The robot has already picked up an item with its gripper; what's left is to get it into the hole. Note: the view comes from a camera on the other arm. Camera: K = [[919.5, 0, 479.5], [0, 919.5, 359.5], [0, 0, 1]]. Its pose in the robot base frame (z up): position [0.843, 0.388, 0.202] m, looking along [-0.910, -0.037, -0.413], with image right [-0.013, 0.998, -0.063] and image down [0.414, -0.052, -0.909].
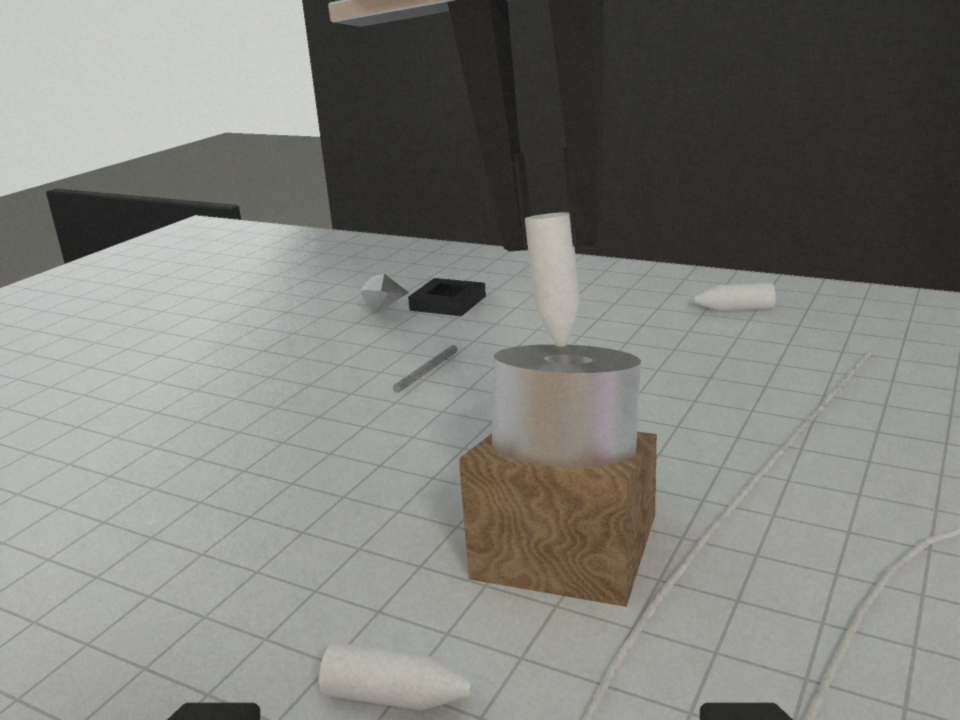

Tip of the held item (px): (561, 345)
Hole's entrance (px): (568, 359)
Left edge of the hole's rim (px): (544, 358)
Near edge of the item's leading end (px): (561, 346)
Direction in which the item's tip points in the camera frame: [0.12, 0.96, 0.24]
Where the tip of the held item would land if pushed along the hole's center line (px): (561, 357)
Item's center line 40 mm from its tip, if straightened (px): (566, 225)
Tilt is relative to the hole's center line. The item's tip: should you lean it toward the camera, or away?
toward
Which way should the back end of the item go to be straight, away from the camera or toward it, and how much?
Away from the camera, 3.4 degrees.
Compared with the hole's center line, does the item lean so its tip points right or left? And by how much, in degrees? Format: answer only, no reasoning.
Right, 8.0 deg
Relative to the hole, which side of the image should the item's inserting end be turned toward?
Left
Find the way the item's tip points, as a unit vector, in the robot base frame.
[0.18, 0.07, -0.98]
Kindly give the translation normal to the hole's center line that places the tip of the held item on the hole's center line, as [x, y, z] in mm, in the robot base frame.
[2.8, 2.2, 0.5]
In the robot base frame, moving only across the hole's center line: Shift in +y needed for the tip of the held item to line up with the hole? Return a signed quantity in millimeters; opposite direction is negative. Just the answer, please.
2.2
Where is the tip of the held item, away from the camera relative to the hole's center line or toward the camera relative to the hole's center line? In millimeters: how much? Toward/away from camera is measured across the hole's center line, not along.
Away, 2.6 mm
